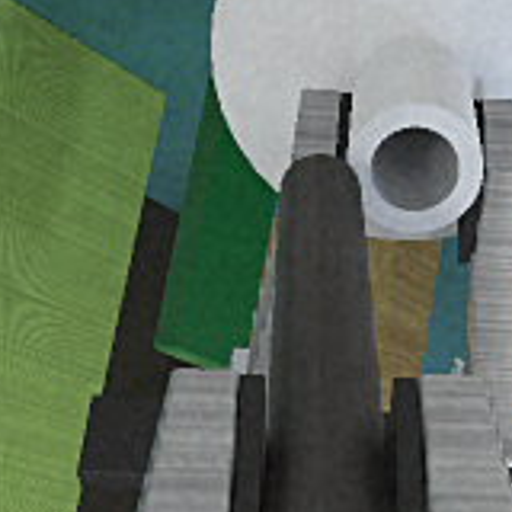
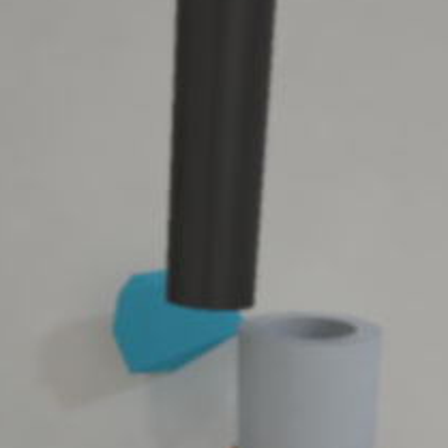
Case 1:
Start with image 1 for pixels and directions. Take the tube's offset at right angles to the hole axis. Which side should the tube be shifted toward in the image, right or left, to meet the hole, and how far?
Right, 12.0 mm
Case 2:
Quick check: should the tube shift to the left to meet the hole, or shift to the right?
It should shift to the right.
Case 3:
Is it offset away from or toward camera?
Away
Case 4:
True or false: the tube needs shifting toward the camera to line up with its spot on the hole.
True
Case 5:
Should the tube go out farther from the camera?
No
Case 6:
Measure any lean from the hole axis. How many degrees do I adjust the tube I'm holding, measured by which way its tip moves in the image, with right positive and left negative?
3°
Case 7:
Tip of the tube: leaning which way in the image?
Left
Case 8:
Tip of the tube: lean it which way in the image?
Right
